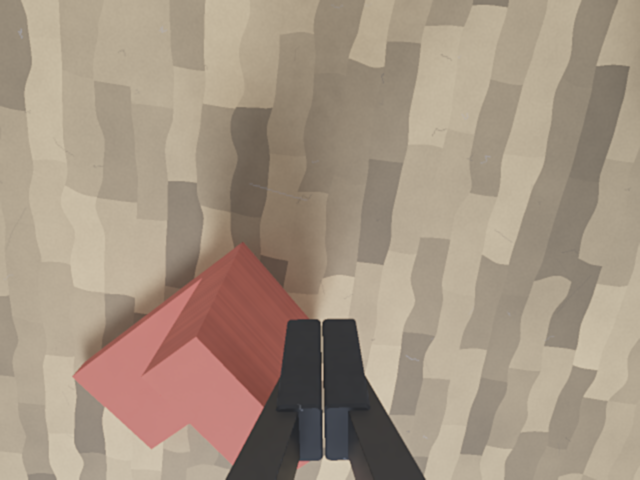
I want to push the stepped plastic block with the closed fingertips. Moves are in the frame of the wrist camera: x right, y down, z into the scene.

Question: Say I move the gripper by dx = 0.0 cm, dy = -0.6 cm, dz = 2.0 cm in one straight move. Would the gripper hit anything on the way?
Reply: No
